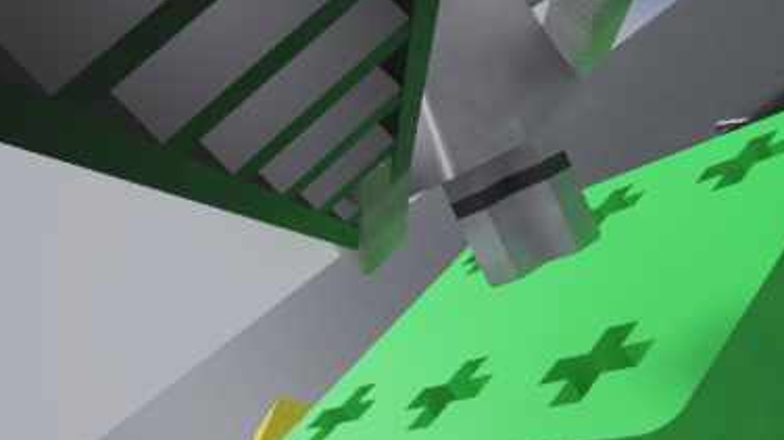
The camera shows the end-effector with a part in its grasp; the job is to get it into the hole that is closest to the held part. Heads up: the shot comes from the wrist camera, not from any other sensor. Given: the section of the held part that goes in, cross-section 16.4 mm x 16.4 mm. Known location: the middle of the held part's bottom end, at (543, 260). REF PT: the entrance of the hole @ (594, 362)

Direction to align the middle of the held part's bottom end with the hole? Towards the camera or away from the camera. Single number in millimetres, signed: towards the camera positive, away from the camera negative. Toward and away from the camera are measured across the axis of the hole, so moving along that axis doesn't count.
4.8

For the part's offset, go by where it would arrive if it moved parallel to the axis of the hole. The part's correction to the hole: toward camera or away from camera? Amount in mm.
Toward camera, 4.8 mm.

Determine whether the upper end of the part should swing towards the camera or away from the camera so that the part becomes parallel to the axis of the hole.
towards

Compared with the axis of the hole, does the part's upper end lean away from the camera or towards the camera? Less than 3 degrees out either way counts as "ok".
away

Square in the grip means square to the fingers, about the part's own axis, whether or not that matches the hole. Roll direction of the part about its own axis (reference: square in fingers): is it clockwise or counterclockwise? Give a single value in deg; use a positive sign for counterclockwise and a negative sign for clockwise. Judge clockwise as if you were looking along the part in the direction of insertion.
27

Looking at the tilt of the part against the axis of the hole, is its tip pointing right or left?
left

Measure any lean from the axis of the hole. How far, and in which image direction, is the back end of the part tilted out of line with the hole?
9° to the right
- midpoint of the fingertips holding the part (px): (472, 141)
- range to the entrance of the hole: 13.0 cm
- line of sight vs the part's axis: 82 degrees
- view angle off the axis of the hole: 68 degrees
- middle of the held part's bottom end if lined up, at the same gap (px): (537, 277)
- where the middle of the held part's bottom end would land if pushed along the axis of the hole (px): (598, 343)
